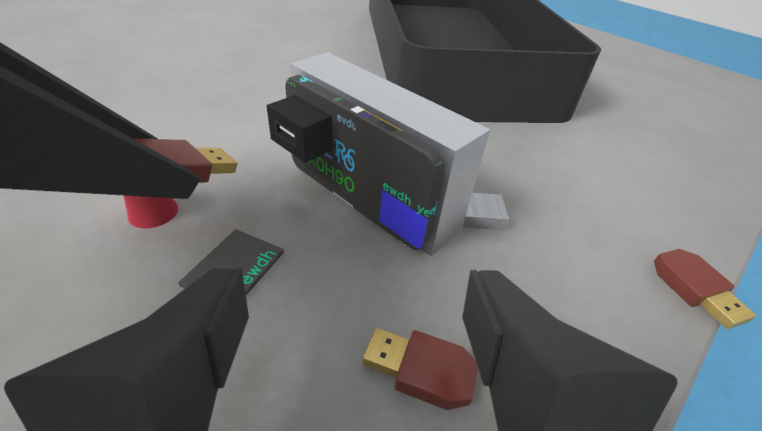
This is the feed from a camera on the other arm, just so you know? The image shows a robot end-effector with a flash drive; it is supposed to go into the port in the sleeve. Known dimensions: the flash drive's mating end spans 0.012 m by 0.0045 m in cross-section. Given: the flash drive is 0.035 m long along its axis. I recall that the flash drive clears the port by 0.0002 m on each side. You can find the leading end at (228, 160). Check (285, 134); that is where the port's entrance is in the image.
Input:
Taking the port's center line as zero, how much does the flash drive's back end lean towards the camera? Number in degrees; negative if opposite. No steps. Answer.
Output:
15
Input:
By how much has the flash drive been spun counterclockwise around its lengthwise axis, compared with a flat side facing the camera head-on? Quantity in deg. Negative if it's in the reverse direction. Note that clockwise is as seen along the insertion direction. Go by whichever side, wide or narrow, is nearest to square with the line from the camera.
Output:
-28
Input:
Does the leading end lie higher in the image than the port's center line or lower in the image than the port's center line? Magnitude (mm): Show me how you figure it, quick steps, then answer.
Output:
Leading end at (228, 160), port at (285, 134)
Gap along the axis ≈ 26.3 mm
Pushed straight in, it lands at (285, 136)
Its miss has a component of 2.1 px down in the image
Scale that way ≈ 2.52 px/mm
Offset = 2.1 / 2.52 = 0.8 mm
Answer: 0.8 mm lower
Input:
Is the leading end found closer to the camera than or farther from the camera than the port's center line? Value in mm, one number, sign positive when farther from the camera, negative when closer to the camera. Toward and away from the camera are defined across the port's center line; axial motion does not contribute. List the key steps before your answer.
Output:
Leading end at (228, 160), port at (285, 134)
Gap along the axis ≈ 26.3 mm
Pushed straight in, it lands at (285, 136)
Its miss has a component of 0.7 px farther from the camera
Scale that way ≈ 1.16 px/mm
Offset = 0.7 / 1.16 = 0.6 mm
Answer: 0.6
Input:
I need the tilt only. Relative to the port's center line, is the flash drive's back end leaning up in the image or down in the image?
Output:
Up
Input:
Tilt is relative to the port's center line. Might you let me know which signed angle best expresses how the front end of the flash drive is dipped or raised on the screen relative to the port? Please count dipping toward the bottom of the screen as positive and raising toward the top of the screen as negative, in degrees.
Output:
+19°
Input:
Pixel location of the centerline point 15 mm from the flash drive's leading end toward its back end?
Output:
(189, 160)
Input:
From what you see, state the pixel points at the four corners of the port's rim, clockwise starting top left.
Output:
(276, 122), (294, 135), (295, 145), (277, 133)
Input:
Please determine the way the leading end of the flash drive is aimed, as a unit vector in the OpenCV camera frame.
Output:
[0.59, -0.12, 0.80]
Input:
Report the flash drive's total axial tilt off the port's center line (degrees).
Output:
24
